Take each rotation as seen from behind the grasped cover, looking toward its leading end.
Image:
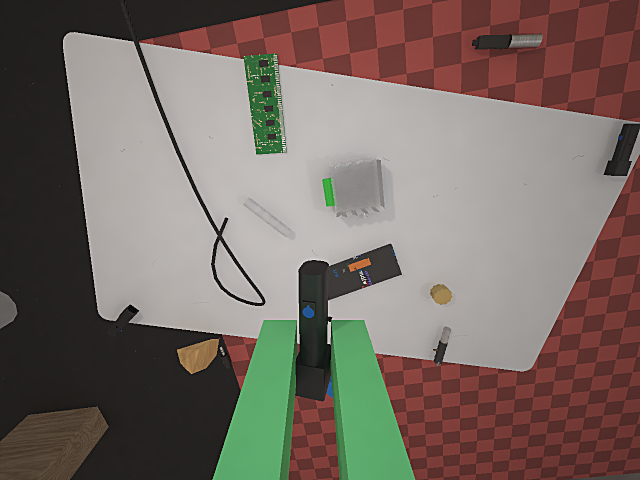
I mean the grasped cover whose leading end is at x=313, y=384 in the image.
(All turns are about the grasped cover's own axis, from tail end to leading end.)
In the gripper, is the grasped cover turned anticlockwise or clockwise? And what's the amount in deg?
14° clockwise
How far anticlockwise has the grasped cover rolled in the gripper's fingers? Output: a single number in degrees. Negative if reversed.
-14
